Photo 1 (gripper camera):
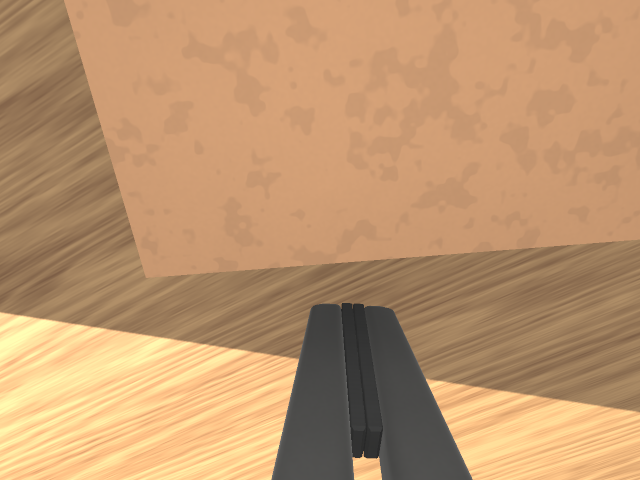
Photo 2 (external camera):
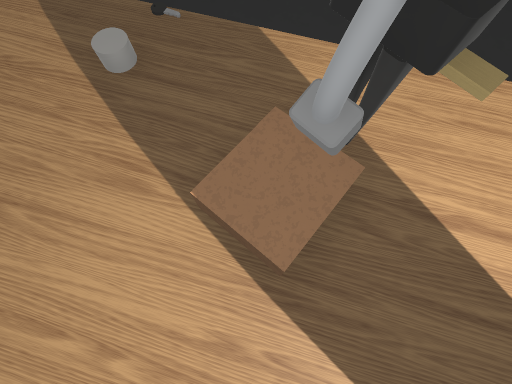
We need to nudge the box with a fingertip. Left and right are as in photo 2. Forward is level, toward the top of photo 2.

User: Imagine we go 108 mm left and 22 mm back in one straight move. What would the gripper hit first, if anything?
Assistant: The box
